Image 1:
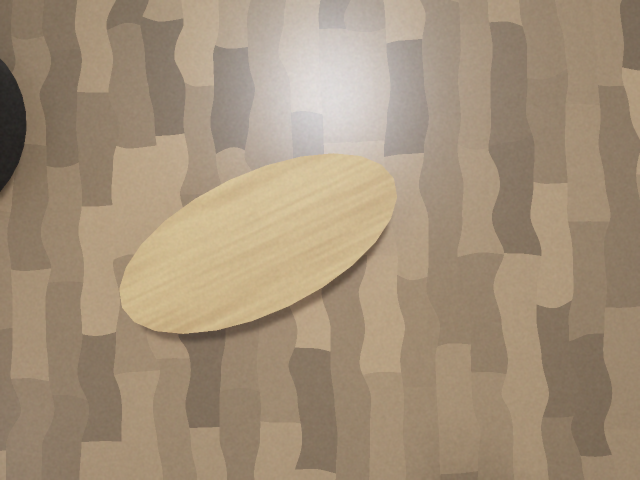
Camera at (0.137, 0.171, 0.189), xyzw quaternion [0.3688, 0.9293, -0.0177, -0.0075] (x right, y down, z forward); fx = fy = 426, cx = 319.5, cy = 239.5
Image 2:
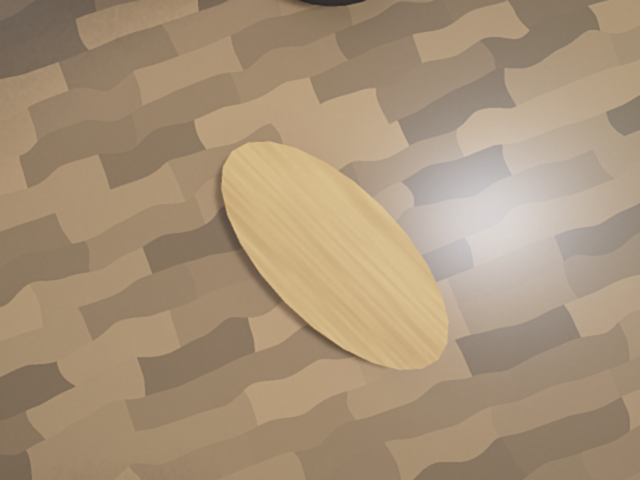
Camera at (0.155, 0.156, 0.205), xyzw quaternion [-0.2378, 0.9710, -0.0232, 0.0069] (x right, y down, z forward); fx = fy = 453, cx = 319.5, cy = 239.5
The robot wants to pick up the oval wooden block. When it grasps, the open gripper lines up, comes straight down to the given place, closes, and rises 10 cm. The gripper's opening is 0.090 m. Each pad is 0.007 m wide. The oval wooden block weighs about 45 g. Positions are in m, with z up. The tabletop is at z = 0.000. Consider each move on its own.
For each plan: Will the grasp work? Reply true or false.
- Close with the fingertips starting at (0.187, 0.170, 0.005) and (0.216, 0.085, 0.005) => false
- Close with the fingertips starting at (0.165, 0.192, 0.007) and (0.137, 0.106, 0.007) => true
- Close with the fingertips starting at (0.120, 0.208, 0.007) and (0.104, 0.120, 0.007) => true
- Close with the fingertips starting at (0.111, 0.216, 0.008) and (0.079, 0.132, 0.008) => false
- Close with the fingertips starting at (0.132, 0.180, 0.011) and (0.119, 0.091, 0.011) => false
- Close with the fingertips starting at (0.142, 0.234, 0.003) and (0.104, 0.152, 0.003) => false
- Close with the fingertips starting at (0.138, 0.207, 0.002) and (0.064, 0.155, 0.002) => false
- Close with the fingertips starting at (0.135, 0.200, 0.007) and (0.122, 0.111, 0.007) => true
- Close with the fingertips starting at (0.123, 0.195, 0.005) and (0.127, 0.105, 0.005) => true
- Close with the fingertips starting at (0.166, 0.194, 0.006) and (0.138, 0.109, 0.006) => true
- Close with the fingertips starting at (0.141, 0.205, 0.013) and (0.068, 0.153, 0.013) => false
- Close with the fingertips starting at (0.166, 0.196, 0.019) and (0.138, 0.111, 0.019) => false
